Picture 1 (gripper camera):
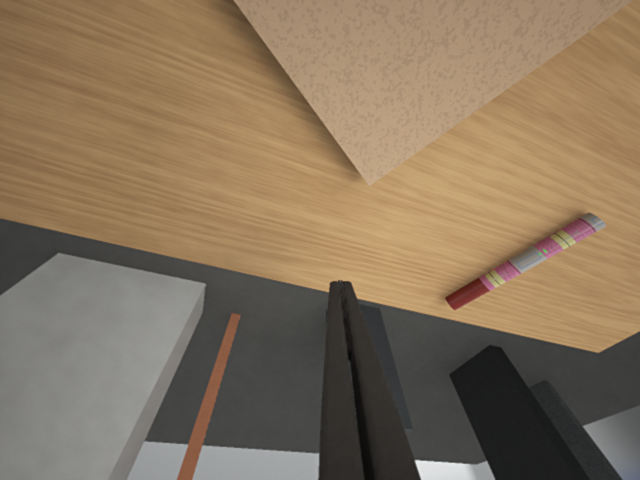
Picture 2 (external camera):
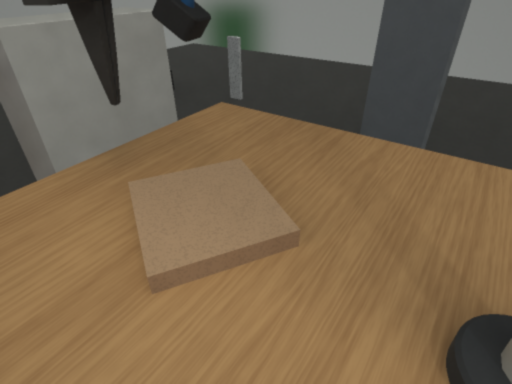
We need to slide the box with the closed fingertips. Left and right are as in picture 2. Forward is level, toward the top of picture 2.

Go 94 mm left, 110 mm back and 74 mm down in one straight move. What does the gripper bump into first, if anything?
Nothing
